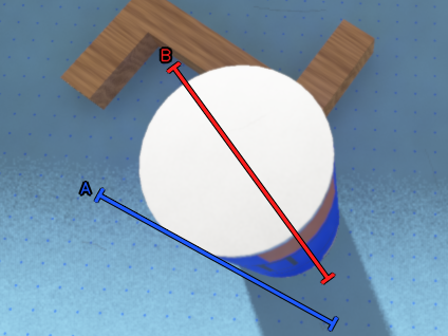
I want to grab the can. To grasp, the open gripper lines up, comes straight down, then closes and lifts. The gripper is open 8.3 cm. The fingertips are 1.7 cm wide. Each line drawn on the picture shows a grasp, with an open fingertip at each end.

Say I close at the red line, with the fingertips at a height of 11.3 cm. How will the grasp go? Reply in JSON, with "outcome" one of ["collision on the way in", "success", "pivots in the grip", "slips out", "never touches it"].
{"outcome": "success"}
